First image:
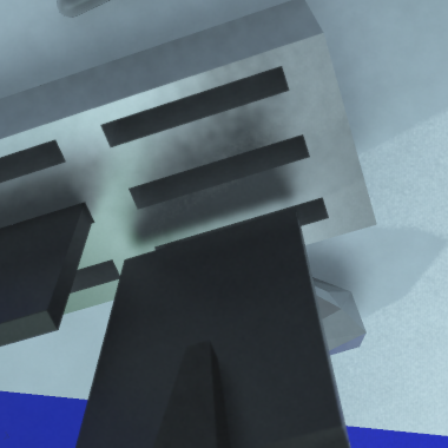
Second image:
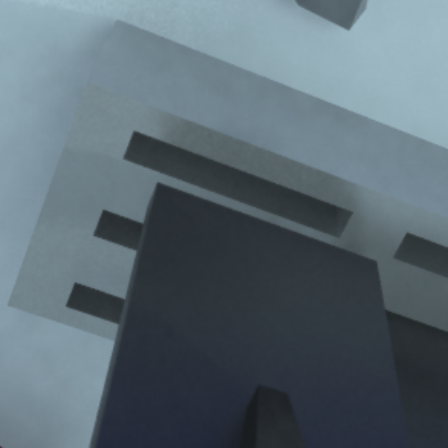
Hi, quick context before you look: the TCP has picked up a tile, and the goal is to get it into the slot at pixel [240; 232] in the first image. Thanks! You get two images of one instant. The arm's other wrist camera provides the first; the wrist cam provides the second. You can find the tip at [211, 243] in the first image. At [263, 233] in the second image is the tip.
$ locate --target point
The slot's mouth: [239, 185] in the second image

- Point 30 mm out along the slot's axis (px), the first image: [244, 287]
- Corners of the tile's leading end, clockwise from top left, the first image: [124, 259], [294, 207], [301, 226], [132, 276]
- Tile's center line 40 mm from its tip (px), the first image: [209, 318]
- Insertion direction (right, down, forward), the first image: [0.00, -0.42, 0.91]
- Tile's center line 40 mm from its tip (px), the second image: [261, 344]
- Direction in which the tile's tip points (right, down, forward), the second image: [0.02, -0.47, 0.88]
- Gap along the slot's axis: 9.4 mm
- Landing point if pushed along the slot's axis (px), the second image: [263, 213]
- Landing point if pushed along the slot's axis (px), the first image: [211, 227]
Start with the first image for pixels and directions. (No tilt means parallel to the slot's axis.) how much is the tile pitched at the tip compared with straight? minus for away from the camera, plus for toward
-3°
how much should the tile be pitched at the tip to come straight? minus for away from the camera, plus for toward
+3°
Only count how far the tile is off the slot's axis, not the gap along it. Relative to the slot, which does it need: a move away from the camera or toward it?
away
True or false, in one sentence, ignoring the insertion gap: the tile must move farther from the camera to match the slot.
True, it must move farther from the camera.
